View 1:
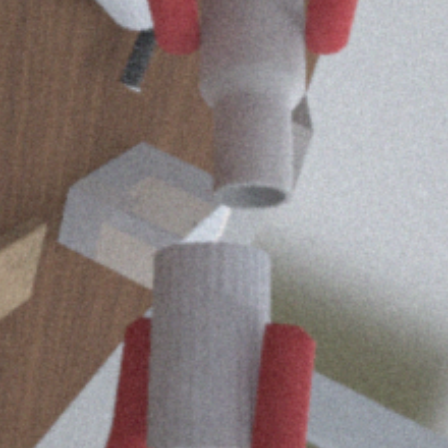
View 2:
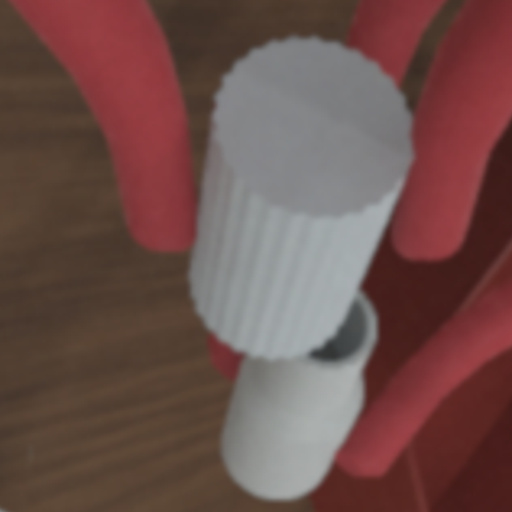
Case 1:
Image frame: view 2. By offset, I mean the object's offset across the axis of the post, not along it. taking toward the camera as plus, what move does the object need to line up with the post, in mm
-2.5 mm
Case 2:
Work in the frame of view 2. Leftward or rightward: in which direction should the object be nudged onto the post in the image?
Rightward
